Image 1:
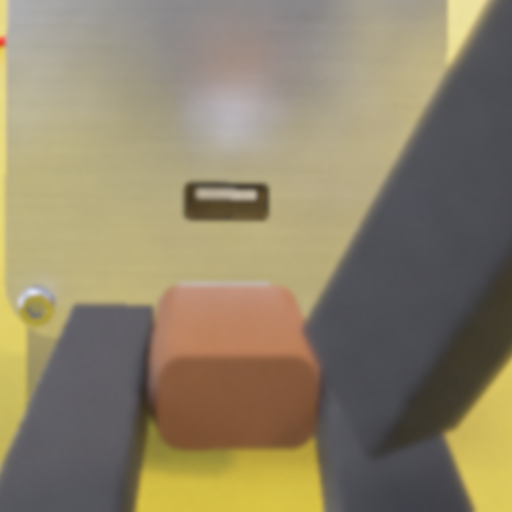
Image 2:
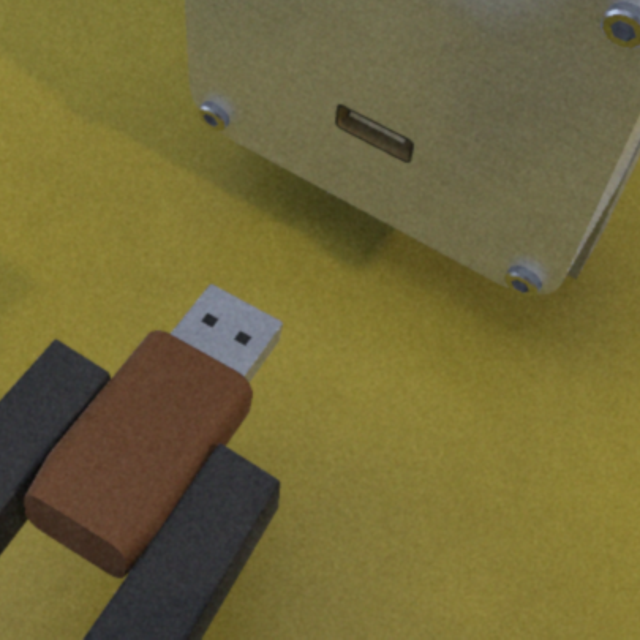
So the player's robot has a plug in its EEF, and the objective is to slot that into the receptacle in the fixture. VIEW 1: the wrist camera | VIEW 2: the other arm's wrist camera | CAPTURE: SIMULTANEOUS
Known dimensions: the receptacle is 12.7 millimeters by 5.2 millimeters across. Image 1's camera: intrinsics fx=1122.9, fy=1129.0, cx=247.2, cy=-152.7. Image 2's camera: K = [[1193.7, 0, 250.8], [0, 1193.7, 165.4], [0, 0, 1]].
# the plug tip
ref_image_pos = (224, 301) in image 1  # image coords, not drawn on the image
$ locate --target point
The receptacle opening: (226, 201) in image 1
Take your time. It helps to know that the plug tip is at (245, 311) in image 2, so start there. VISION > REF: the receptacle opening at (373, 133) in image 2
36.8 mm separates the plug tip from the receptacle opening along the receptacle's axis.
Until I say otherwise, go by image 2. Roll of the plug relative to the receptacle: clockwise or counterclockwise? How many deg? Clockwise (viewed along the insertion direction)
0.0 degrees
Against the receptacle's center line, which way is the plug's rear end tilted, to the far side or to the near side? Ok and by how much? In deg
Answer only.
11.5 degrees to the near side
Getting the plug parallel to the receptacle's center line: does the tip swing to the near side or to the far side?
Near side
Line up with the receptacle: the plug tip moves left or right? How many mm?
0.2 mm left
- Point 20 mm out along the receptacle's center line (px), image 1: (224, 249)
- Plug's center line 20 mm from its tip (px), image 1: (229, 343)
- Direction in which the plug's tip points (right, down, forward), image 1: [-0.05, 0.17, 0.98]
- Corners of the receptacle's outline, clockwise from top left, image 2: (339, 105), (411, 142), (407, 161), (337, 125)
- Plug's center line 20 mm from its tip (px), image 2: (168, 412)
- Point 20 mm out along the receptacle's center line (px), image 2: (306, 225)
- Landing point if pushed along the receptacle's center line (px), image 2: (374, 135)
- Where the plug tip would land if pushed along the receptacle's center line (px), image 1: (227, 203)
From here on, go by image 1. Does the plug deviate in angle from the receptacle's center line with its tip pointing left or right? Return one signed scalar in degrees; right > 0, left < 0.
-2.1
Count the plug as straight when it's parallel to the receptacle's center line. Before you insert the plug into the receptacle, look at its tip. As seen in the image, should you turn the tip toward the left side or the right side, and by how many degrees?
The right side, 2.1 degrees
